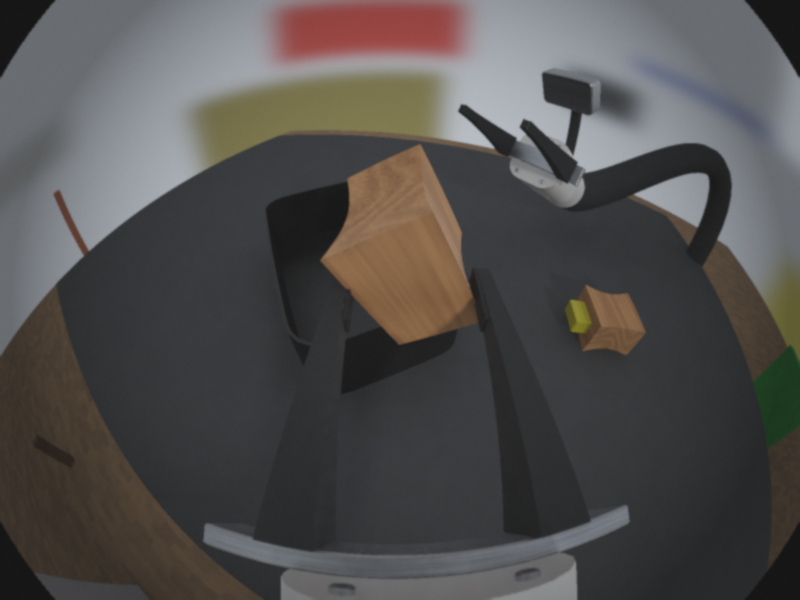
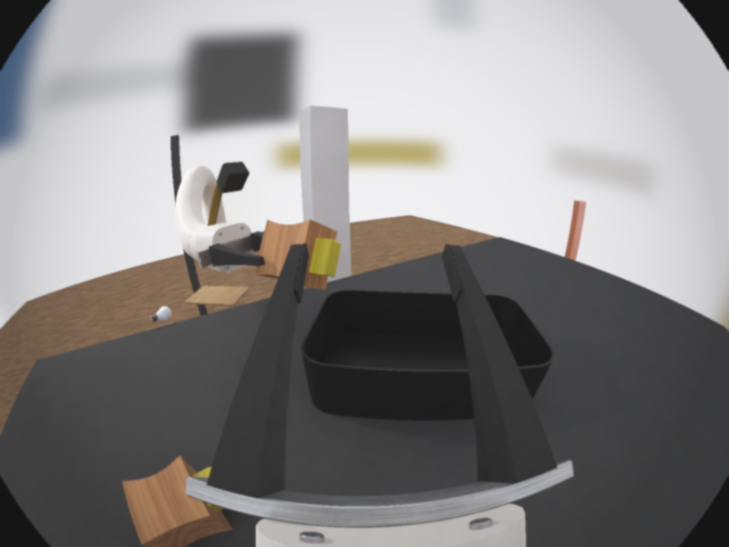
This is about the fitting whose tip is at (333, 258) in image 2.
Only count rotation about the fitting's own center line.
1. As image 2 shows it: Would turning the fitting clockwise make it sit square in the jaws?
No
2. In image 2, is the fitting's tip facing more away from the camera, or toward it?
Toward
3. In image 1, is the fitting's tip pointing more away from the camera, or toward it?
Away
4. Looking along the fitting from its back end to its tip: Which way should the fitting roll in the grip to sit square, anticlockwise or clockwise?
Clockwise
